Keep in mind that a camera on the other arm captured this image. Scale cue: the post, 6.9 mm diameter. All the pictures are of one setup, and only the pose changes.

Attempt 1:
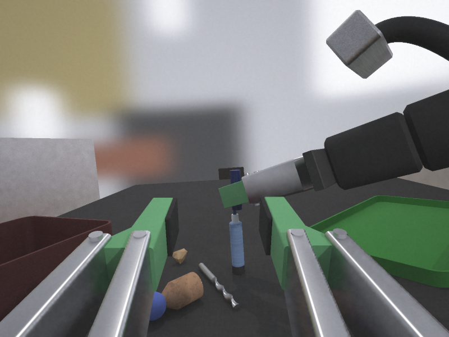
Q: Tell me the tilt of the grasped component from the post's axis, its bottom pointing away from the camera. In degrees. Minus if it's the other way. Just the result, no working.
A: -1
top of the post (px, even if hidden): [234, 208]
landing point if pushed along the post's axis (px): [237, 209]

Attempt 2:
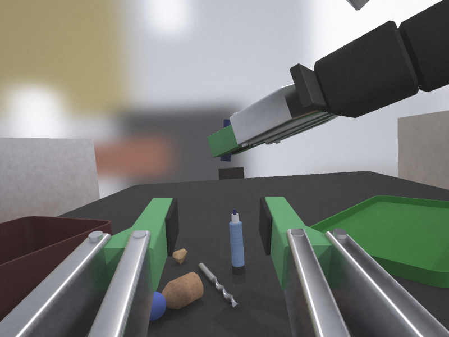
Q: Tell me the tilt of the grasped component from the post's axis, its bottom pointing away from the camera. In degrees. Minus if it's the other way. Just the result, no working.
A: -2
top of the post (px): [234, 208]
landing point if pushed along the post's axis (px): [228, 211]

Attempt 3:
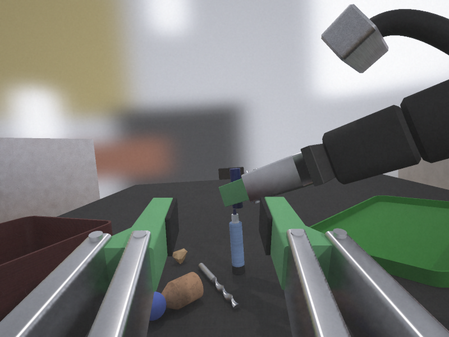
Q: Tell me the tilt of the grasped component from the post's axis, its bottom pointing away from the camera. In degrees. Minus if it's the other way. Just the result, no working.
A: 0
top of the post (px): [234, 208]
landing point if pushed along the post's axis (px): [237, 209]

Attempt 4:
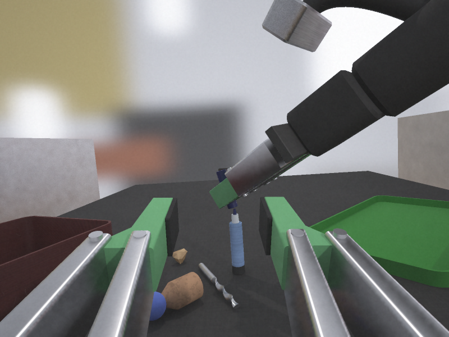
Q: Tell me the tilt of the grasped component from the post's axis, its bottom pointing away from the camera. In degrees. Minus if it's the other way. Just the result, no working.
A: -4
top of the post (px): [234, 208]
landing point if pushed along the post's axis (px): [233, 208]

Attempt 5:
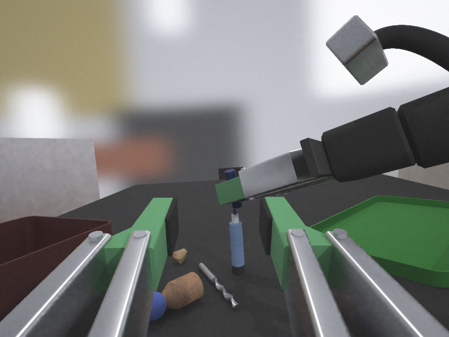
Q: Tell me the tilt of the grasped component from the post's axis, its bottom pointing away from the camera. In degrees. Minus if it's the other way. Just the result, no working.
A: +12
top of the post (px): [234, 208]
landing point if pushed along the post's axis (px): [237, 207]

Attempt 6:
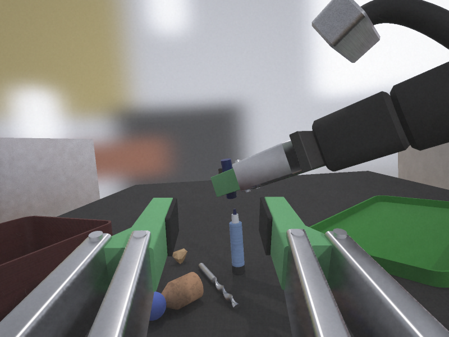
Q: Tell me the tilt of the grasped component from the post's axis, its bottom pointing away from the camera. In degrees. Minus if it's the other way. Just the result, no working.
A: +7
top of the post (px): [234, 208]
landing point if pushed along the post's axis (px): [232, 208]

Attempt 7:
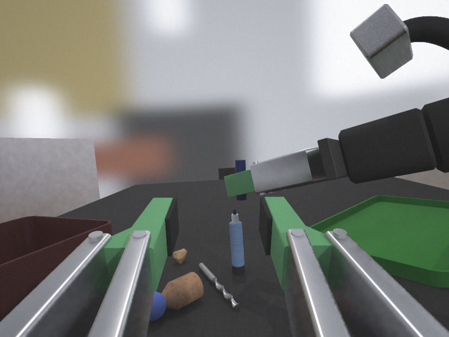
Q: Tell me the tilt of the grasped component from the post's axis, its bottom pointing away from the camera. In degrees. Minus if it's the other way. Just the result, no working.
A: -1
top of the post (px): [234, 208]
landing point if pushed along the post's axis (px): [242, 209]

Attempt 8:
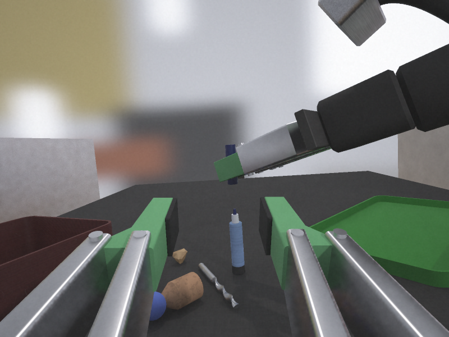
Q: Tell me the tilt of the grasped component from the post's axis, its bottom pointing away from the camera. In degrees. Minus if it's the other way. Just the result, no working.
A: 0
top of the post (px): [234, 208]
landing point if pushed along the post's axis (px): [234, 208]
